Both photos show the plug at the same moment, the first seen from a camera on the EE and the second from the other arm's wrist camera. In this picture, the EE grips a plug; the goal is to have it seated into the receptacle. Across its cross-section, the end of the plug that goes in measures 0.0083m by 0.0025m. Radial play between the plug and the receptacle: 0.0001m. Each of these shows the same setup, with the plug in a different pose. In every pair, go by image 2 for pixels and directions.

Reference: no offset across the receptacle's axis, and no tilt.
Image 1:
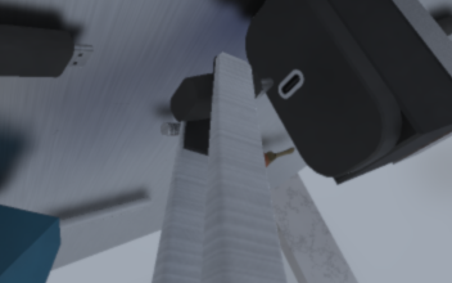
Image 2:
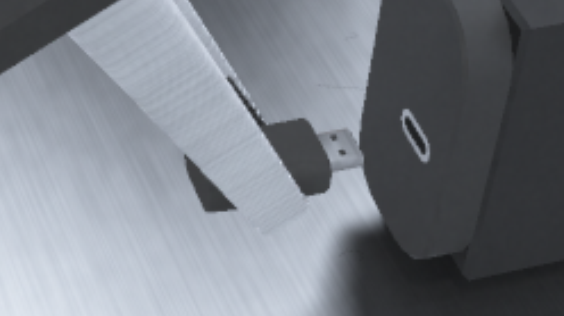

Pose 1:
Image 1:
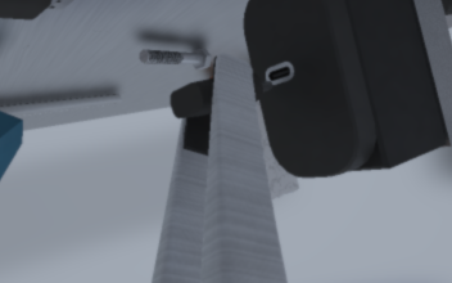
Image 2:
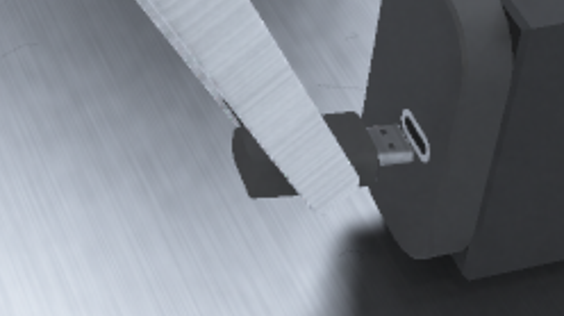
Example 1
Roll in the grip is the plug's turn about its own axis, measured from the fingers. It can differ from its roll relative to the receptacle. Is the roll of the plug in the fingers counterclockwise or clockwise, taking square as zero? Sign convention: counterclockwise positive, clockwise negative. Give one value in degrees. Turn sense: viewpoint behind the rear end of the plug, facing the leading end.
-19.3
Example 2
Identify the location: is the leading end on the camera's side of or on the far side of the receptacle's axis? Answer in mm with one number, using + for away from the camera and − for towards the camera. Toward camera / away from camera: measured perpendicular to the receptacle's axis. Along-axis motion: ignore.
-4.7
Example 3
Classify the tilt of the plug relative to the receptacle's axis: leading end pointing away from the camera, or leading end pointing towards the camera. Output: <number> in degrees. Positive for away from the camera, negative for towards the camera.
-1.5
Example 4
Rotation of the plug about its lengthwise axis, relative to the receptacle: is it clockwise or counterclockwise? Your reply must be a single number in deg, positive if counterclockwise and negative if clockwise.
+2.8
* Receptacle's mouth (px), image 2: (415, 135)
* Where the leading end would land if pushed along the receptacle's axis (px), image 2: (427, 138)

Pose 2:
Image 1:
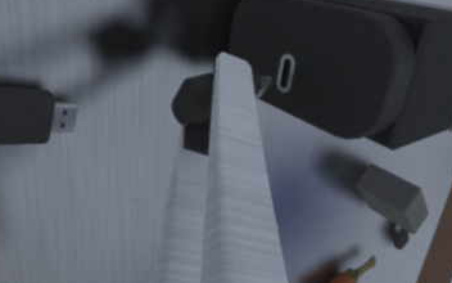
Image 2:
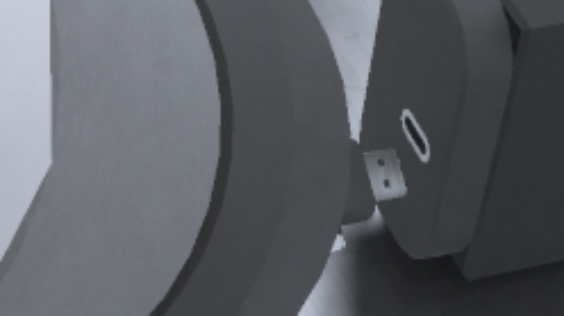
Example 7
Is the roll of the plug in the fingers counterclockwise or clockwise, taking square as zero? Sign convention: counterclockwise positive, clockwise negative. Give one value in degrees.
+5.5
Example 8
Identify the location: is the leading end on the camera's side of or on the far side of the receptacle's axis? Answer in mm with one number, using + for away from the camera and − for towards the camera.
-0.6
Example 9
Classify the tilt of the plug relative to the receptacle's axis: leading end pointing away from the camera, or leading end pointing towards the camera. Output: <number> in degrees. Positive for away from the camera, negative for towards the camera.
+2.4
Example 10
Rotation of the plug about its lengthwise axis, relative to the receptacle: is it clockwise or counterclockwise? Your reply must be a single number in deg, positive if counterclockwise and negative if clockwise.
-31.3
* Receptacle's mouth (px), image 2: (415, 135)
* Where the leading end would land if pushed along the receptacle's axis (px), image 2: (423, 166)

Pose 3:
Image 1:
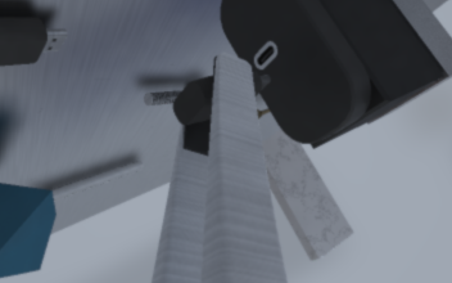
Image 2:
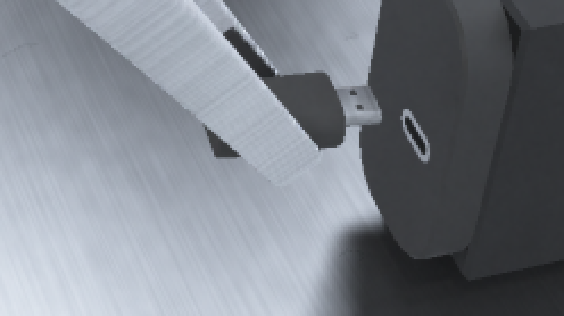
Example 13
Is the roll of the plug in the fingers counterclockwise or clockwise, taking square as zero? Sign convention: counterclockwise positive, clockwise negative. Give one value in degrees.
-1.9
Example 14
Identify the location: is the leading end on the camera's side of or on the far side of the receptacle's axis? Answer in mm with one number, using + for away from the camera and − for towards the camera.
-5.9
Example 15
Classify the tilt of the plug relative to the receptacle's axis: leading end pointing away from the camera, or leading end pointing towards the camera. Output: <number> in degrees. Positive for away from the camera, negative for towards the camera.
-3.6
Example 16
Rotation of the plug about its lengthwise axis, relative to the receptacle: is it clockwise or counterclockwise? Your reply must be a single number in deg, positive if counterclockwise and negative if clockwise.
+1.5
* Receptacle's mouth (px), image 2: (415, 135)
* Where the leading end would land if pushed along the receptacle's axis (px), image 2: (422, 95)

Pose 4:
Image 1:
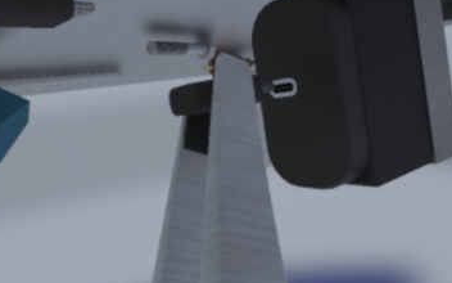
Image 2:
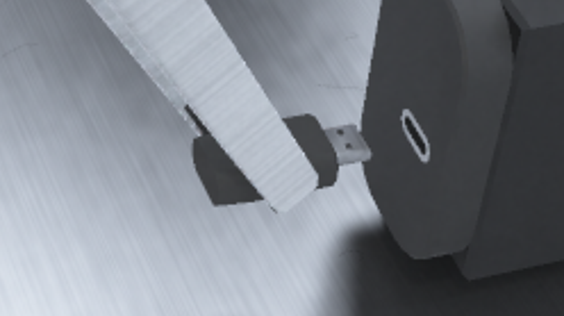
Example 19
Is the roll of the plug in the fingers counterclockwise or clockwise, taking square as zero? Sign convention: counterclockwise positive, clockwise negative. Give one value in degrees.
-25.7
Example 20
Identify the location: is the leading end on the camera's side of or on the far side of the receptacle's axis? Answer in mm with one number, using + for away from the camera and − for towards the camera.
+1.6
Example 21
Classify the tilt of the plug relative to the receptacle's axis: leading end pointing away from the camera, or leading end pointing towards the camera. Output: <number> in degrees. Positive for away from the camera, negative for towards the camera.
0.0
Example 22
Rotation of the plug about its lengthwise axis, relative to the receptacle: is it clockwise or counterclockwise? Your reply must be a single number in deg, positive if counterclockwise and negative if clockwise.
+2.6
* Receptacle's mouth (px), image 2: (415, 135)
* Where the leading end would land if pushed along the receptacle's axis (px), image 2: (411, 132)

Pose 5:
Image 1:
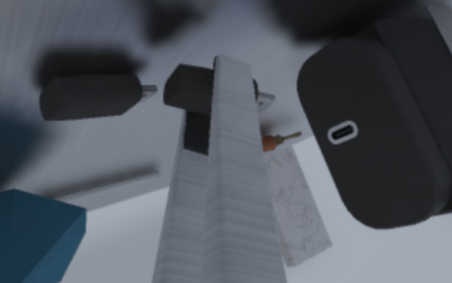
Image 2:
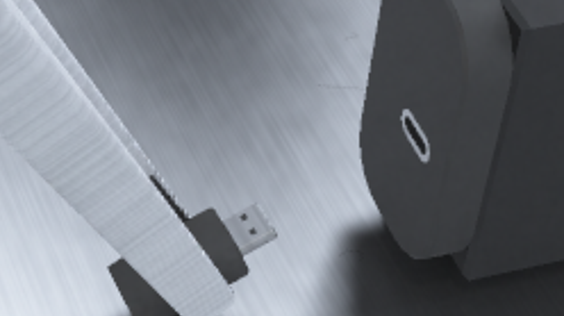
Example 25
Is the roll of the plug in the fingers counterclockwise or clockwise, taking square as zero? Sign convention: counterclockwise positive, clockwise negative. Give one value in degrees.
-8.0
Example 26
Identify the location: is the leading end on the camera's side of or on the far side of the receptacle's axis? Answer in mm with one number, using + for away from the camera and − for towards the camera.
+9.8
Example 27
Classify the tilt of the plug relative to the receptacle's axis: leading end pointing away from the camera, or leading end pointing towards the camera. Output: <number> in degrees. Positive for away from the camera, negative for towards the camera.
-13.0
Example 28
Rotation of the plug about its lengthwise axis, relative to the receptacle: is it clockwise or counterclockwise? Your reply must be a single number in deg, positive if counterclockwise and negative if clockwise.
+2.1
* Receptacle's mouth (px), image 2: (415, 135)
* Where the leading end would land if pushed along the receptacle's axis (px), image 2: (404, 191)
